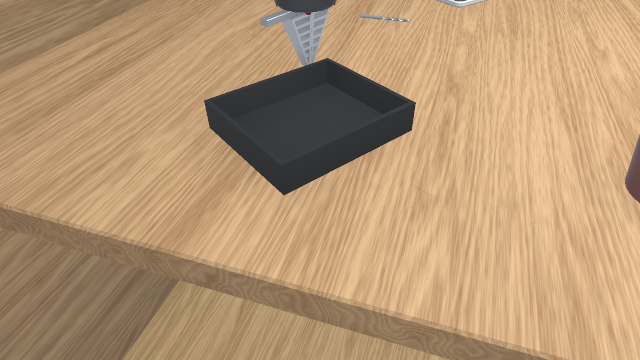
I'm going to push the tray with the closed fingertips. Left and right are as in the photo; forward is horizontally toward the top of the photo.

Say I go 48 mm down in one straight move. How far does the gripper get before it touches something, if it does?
About 19 mm
